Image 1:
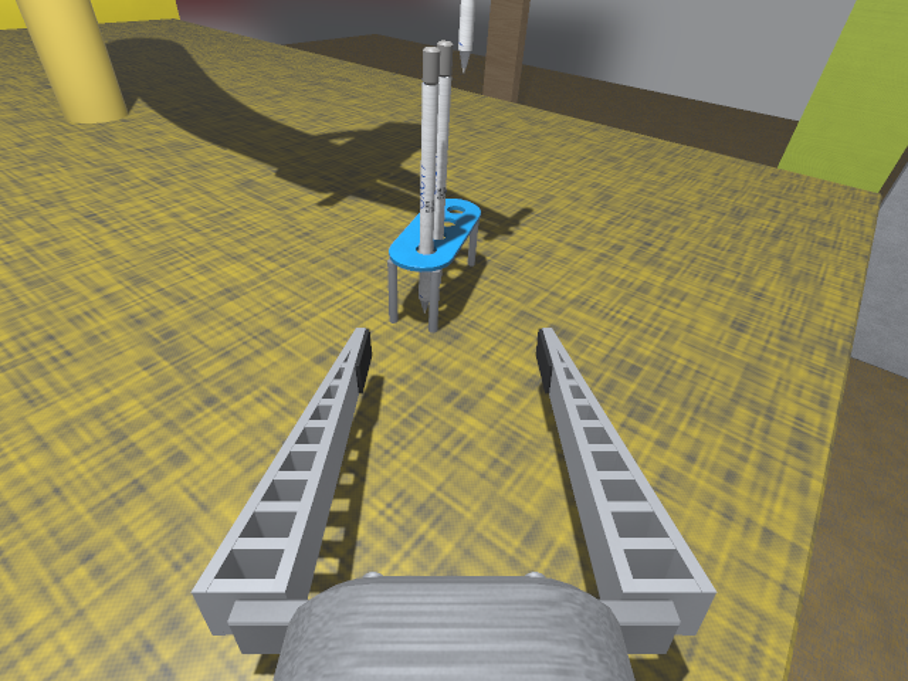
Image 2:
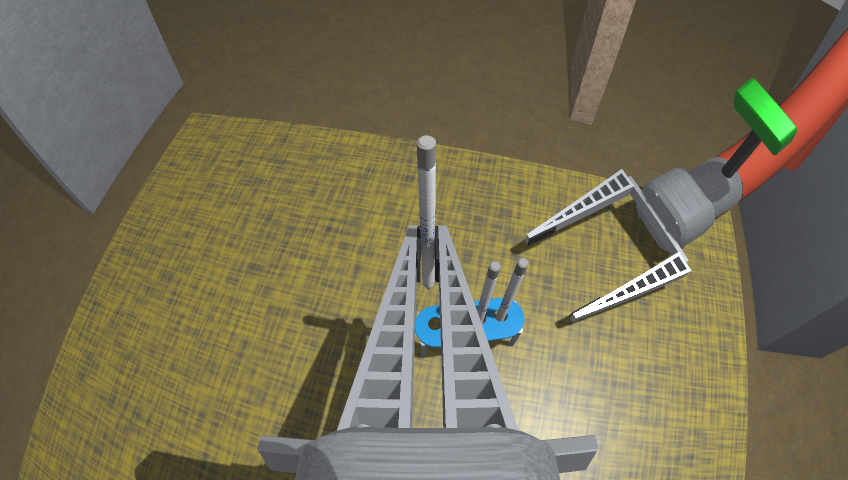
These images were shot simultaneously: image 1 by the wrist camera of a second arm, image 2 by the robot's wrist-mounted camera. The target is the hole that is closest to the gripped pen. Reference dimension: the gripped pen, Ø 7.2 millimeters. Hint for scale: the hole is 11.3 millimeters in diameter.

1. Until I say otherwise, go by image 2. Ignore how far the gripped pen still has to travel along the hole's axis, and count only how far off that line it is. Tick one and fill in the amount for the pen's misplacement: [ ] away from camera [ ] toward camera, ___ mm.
Toward camera, 3.1 mm

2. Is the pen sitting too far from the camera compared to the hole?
No

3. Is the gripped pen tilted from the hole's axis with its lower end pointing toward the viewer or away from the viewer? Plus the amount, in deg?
0°

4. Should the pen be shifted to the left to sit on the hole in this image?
No

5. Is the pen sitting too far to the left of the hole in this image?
Yes
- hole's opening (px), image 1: (456, 209)
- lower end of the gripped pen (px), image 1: (463, 73)
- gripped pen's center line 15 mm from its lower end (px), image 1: (465, 40)
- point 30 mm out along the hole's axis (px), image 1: (459, 160)
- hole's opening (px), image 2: (435, 323)
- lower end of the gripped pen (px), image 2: (428, 289)
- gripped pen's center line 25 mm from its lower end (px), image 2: (428, 272)
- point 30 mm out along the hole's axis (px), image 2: (435, 310)
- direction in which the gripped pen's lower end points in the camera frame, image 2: [0.01, 0.51, 0.86]
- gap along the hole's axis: 7.41 cm
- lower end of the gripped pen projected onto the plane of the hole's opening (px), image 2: (428, 327)
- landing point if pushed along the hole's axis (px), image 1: (455, 205)
